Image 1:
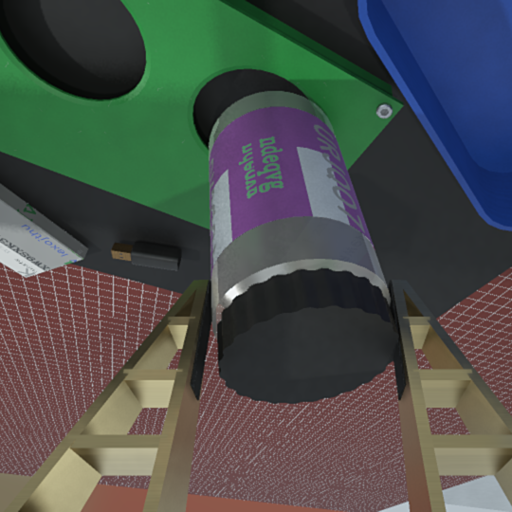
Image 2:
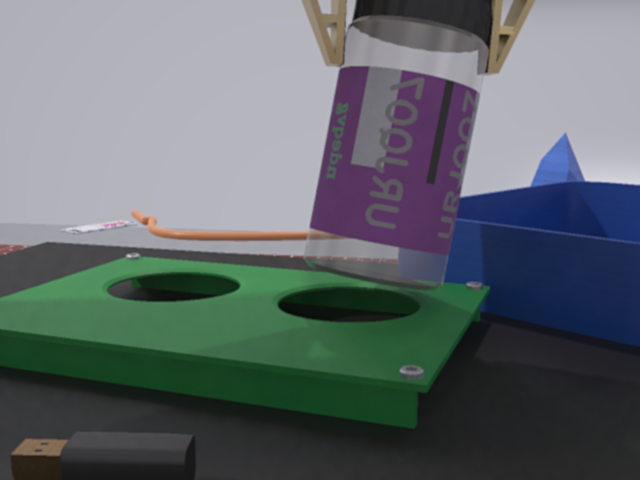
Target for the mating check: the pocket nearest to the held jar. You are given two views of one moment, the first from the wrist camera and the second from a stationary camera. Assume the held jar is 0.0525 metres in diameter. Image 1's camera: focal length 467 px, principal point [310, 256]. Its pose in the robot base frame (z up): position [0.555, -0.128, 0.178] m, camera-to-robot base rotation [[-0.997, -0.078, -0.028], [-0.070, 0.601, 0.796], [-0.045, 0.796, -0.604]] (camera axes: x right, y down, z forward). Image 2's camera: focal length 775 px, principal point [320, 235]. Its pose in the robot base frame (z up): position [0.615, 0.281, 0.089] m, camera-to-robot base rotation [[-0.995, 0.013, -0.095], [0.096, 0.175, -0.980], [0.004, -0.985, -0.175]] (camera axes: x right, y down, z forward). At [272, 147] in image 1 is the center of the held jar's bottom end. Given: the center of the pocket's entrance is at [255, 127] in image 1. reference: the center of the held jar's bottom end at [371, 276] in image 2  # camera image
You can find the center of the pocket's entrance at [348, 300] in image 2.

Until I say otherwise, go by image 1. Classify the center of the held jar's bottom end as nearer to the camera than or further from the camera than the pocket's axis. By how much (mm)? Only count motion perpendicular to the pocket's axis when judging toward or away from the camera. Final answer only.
0 mm
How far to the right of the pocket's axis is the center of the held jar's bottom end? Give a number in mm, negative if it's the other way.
8
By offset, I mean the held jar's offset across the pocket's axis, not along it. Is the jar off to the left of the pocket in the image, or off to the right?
It's off to the right.
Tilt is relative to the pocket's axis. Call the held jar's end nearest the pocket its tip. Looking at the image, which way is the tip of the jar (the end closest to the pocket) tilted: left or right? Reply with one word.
left
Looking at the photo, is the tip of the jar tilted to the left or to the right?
To the left.
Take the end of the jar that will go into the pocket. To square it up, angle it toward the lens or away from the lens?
Toward the lens
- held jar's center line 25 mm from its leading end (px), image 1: [279, 184]
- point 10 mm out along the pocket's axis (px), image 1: [252, 143]
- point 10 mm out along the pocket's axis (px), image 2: [348, 274]
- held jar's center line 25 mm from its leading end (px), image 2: [384, 210]
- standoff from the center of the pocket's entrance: 10 mm
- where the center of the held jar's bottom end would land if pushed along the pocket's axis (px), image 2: [371, 301]
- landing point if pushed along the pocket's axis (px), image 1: [274, 132]
